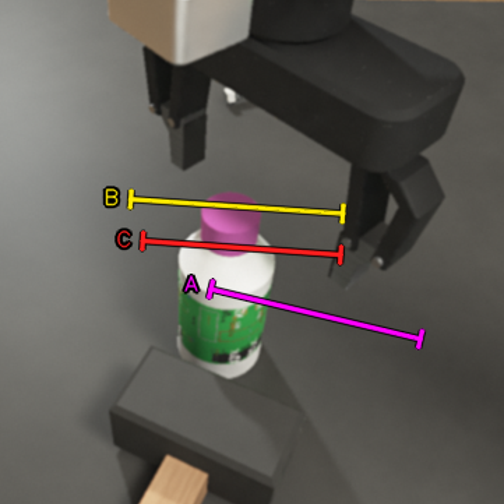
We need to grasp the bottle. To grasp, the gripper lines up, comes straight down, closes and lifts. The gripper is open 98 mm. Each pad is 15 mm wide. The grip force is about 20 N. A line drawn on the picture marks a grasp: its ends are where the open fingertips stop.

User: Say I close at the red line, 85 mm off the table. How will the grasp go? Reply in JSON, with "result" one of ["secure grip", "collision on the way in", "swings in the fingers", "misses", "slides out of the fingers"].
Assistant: {"result": "secure grip"}
